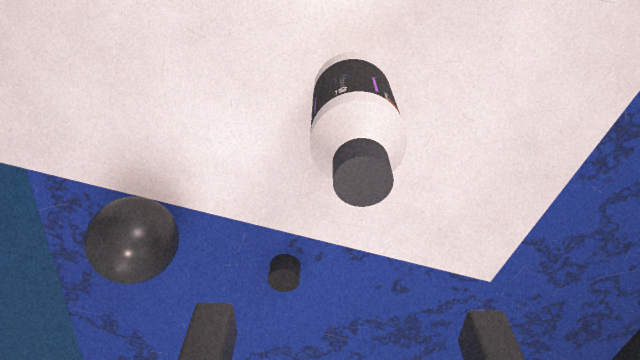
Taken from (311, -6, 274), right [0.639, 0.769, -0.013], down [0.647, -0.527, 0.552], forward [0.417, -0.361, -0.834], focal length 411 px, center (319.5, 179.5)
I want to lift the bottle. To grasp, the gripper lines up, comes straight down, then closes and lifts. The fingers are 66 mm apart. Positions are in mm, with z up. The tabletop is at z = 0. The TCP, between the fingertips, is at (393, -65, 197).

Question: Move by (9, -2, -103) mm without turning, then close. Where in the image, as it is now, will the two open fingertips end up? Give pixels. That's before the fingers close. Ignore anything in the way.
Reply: (283, 160) and (411, 164)

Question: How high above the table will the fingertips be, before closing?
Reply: 93 mm

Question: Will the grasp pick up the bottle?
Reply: Yes.
